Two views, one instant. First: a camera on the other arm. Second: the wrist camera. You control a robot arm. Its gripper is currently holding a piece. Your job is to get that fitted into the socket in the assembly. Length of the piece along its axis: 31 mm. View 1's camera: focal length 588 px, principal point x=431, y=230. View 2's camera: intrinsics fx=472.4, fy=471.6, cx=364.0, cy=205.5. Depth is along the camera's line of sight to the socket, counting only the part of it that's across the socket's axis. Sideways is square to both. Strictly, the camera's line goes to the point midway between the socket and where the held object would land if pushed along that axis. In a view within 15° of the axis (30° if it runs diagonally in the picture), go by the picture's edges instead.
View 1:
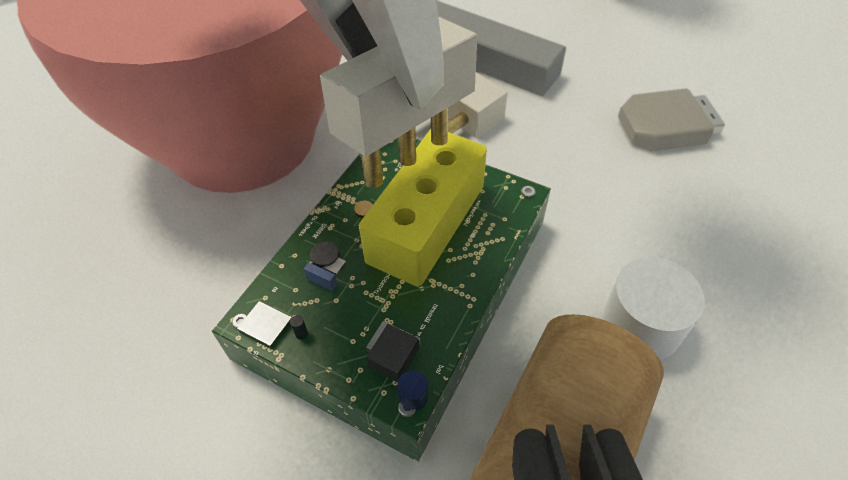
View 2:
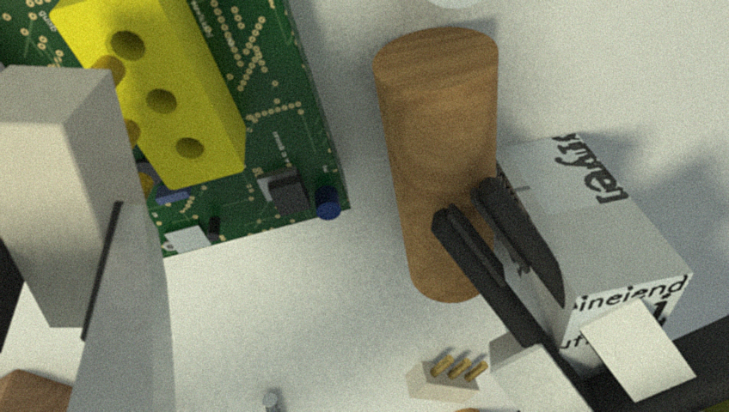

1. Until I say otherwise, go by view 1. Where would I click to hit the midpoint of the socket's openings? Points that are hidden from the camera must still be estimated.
x=426, y=184
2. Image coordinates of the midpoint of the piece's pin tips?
x=407, y=160
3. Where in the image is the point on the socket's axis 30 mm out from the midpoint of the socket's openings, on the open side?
x=424, y=97
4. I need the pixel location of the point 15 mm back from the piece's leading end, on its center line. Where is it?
x=405, y=113
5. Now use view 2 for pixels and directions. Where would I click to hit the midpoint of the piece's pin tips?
x=127, y=129
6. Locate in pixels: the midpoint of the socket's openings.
x=161, y=103
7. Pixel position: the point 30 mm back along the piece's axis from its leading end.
x=58, y=237
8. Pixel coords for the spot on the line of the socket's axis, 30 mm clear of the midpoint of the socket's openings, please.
x=130, y=206
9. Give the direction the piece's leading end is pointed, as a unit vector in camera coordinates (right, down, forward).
[-0.07, -0.62, 0.78]
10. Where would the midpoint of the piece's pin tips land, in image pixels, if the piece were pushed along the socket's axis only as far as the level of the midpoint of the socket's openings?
x=134, y=110
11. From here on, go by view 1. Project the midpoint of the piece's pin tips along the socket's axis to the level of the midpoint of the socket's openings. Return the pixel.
x=408, y=177
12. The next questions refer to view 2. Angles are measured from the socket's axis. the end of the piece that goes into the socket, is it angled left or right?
right
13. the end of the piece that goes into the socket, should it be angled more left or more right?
left
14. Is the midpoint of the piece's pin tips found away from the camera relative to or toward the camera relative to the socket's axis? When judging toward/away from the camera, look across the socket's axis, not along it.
Away
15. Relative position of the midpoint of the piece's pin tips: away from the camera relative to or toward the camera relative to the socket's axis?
Away
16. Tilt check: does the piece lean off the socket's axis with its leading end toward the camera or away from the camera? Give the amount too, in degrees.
Away, 1.7°
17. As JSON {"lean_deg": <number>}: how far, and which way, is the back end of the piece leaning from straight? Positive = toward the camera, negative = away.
{"lean_deg": 1.7}
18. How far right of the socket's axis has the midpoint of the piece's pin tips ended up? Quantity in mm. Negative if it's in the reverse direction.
-4
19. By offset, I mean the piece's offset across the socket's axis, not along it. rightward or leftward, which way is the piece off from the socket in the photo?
leftward
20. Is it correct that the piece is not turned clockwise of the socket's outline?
No
